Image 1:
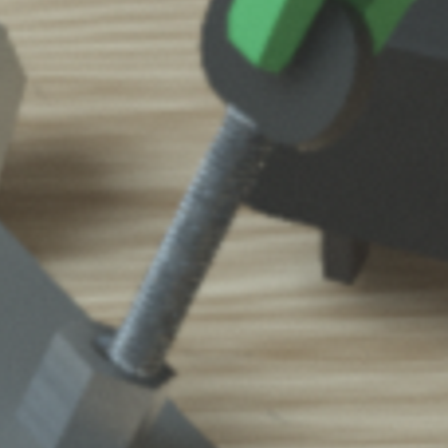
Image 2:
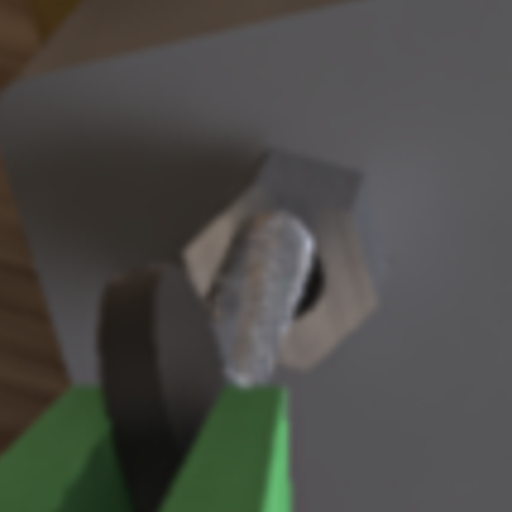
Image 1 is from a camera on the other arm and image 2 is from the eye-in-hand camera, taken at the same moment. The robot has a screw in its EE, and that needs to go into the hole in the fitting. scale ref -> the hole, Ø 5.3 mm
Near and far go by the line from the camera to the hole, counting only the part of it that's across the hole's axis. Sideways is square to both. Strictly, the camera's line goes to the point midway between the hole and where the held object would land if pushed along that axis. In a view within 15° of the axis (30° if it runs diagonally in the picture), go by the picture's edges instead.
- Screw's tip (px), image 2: (271, 249)
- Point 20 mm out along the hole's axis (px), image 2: (240, 389)
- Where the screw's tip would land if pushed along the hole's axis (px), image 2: (272, 247)
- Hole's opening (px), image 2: (280, 279)
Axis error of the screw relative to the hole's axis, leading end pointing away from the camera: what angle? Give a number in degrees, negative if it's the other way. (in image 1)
-3
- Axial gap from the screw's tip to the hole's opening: 0.4 mm
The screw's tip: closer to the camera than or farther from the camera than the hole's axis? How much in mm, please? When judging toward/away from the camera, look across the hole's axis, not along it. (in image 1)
Closer, 1.4 mm
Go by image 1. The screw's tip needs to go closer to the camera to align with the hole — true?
No
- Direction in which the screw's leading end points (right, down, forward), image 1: [-0.46, 0.85, 0.25]
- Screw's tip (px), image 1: (132, 362)
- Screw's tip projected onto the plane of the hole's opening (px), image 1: (130, 366)
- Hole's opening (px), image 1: (118, 352)
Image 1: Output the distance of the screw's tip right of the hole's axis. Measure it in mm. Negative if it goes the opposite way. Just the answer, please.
+1.5
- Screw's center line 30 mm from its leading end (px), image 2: (190, 445)
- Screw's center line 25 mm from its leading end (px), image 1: (255, 116)
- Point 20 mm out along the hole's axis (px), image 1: (214, 162)
